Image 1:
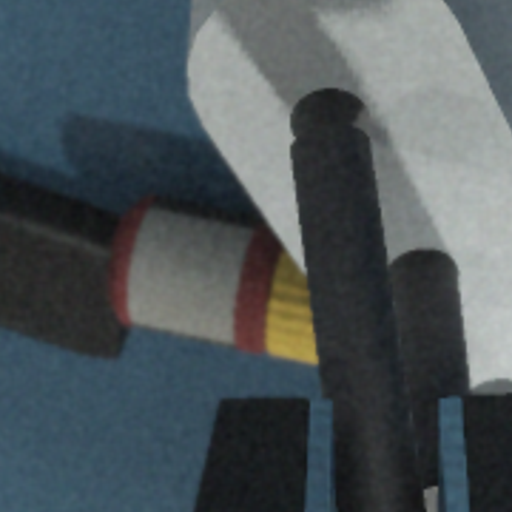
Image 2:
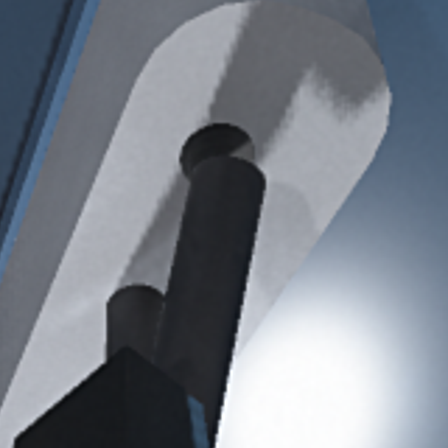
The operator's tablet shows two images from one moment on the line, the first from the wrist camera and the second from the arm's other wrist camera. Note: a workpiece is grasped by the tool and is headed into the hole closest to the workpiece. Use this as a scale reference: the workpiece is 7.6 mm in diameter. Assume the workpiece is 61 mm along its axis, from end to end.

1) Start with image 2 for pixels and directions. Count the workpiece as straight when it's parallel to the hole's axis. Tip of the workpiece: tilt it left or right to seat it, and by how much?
Left by 14°

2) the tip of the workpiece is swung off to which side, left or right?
right

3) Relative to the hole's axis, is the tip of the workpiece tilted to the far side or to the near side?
Near side

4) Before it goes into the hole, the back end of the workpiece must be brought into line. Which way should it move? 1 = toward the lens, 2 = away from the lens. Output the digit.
1

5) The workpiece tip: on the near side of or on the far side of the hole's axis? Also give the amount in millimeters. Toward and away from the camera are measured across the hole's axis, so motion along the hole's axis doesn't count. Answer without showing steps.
Near side, 0.8 mm
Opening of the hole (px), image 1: [330, 122]
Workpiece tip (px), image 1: [330, 146]
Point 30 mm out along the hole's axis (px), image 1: [338, 341]
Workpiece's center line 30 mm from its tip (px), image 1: [372, 444]
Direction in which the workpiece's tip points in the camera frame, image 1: [-0.13, -0.94, 0.33]
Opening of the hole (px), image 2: [216, 157]
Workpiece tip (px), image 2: [228, 180]
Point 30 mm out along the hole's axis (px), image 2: [231, 361]
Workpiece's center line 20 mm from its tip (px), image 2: [192, 356]
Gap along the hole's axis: 5.5 mm
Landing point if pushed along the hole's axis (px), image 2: [225, 148]
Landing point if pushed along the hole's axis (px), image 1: [328, 111]

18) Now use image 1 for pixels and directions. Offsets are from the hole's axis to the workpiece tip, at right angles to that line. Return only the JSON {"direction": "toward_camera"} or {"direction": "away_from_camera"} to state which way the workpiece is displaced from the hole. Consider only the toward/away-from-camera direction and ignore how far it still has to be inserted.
{"direction": "toward_camera"}

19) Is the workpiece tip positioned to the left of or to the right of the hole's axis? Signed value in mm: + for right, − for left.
-0.1
